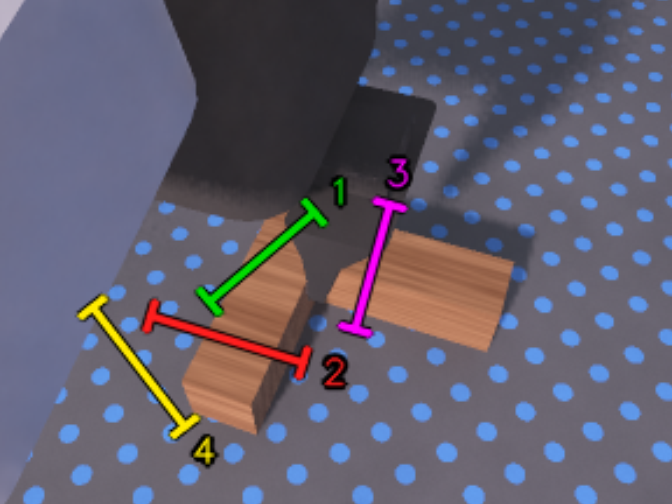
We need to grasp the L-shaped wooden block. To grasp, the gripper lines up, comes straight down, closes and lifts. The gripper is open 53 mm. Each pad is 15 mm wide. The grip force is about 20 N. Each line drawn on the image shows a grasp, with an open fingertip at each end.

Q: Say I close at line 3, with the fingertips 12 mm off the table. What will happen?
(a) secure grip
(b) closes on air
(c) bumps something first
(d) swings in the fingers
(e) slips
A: a
